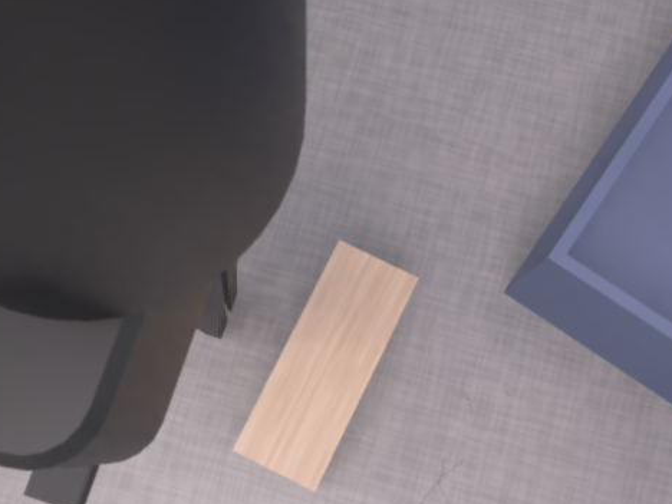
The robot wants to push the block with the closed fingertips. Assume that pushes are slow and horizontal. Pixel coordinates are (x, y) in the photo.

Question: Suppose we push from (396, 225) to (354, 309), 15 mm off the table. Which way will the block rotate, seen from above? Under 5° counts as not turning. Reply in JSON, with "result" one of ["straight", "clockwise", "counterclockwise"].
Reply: {"result": "straight"}
